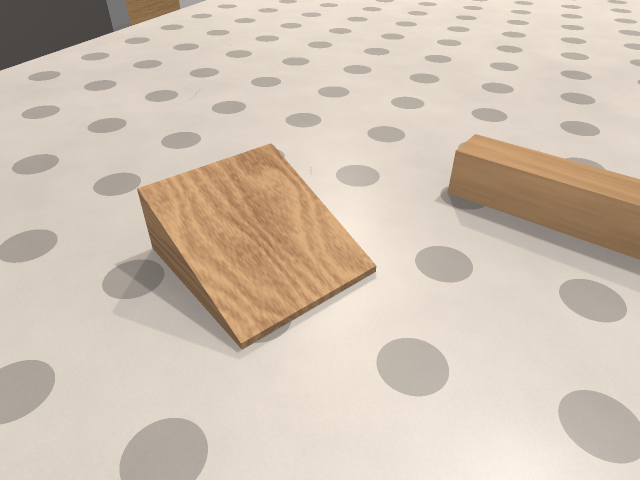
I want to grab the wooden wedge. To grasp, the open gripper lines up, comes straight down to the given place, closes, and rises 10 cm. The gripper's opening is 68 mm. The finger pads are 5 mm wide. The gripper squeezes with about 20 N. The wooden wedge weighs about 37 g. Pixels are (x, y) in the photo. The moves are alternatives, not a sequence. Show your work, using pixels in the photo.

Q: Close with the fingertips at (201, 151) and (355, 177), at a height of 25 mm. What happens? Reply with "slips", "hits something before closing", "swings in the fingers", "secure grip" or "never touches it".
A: Way in: clear.
The fingers overlap it by 3 mm from their tips.
They meet a corner or a slope.
That's too steep for friction to hold.
Answer: slips

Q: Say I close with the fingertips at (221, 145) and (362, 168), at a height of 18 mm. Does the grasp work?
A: Way in: clear.
Between the pads: nothing. They close 5 mm to the side of it.
Answer: No.
